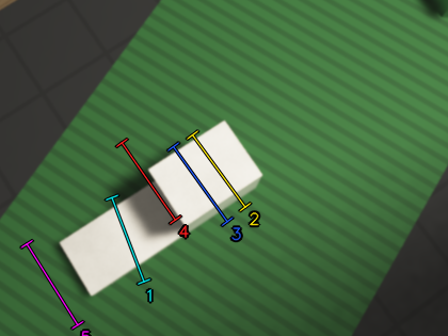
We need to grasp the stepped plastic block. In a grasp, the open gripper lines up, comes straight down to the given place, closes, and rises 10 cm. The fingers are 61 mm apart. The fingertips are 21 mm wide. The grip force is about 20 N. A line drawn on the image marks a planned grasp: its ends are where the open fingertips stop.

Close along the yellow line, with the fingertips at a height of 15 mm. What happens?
It's held firmly, and lifts cleanly.
